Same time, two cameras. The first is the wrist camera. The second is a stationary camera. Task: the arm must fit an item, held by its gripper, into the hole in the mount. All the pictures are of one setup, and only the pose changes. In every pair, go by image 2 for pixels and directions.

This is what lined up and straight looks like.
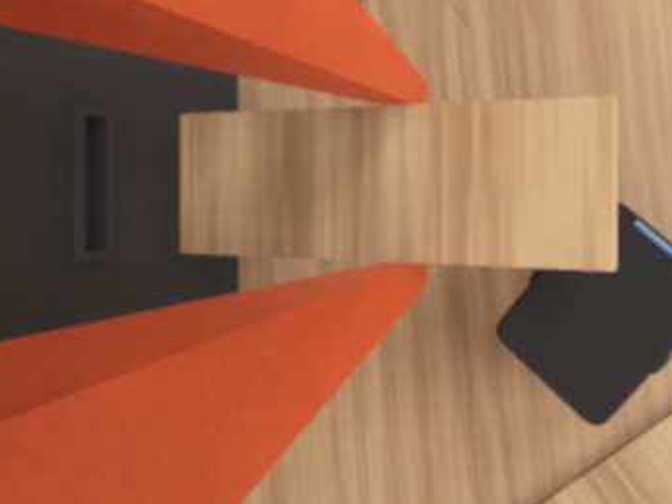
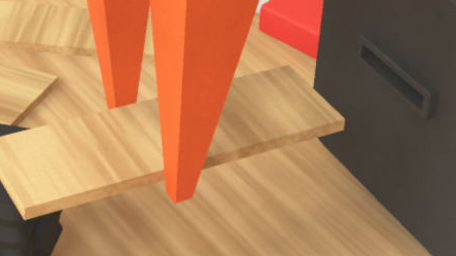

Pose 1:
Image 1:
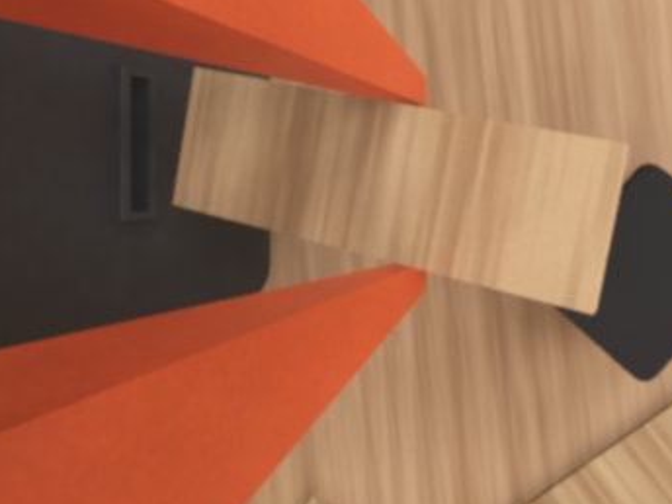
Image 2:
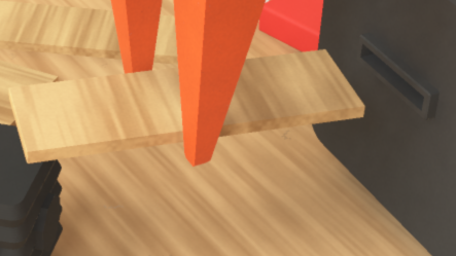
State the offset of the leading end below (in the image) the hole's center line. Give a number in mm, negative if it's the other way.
-1.7
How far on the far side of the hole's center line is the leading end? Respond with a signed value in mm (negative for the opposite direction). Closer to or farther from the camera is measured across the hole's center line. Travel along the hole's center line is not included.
-2.7
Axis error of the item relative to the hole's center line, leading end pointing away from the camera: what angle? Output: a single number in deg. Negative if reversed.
-9
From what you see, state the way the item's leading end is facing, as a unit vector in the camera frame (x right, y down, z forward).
[0.96, -0.12, 0.27]
